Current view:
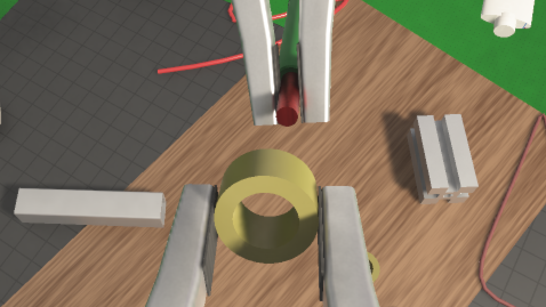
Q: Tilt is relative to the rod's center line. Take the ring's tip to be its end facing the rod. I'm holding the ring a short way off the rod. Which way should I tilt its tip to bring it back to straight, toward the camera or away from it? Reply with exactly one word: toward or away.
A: toward

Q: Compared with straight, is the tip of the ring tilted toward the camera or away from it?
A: The tip is tilted 4° away from the camera.

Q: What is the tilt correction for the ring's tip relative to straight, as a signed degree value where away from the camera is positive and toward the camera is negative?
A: -4°

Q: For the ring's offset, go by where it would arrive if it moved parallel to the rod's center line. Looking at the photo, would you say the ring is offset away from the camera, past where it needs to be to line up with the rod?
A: Yes

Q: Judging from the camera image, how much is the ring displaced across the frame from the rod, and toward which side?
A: 2.1 mm toward the left
